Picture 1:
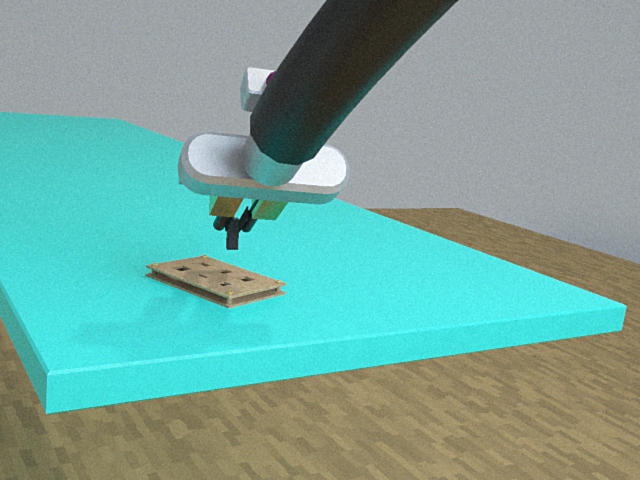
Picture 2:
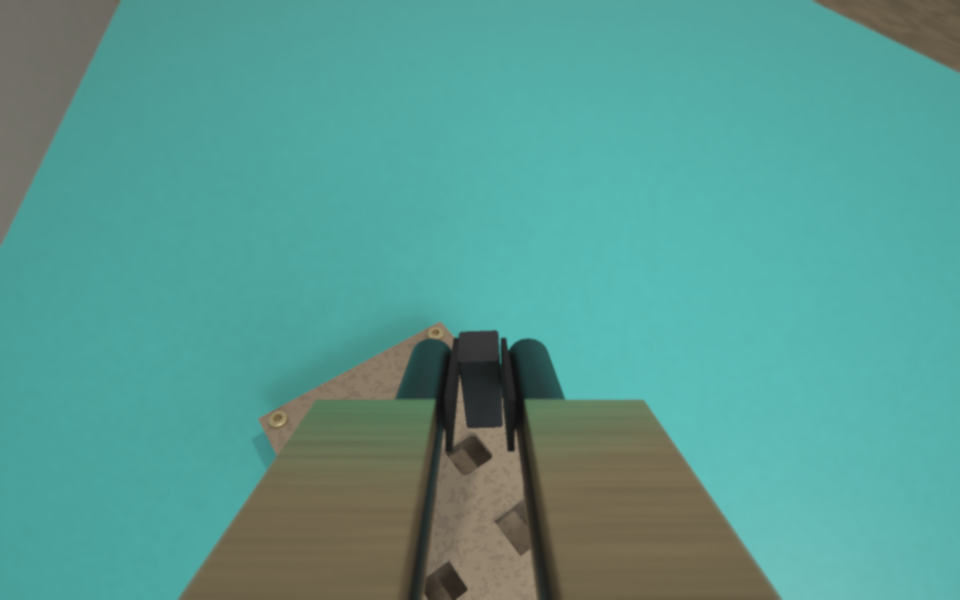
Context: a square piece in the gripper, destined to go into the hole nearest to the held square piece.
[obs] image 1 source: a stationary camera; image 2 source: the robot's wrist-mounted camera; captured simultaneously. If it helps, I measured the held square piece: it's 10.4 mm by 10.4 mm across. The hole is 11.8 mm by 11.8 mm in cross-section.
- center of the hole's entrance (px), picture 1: (224, 271)
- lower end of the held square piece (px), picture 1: (232, 248)
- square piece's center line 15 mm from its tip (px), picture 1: (232, 233)
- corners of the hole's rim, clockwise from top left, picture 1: (215, 270), (224, 269), (233, 272), (224, 273)
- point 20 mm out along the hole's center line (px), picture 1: (226, 250)
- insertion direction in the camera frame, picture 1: [-0.11, 0.97, 0.22]
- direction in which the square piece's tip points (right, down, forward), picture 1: [-0.06, 0.98, 0.19]
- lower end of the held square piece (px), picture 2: (484, 412)
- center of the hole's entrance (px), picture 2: (468, 453)
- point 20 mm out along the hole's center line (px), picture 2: (465, 418)
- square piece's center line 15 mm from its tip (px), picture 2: (481, 380)
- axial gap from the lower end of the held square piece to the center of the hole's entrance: 22.0 mm
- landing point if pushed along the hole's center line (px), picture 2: (485, 451)
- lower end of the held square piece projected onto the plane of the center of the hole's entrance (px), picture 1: (230, 271)

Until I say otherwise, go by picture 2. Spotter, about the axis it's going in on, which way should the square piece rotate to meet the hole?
Counterclockwise

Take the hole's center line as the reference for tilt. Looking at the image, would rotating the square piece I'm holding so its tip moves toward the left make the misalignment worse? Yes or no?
No

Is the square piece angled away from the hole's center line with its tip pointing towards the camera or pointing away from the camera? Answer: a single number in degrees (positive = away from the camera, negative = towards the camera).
-2

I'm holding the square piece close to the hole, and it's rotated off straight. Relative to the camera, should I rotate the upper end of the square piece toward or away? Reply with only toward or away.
toward

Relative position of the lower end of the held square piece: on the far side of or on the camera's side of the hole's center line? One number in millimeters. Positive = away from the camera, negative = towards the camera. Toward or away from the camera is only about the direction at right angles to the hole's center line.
0.2

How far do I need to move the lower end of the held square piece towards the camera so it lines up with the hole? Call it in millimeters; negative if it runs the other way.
0.2

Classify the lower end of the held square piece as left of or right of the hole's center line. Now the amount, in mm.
5.6 mm right
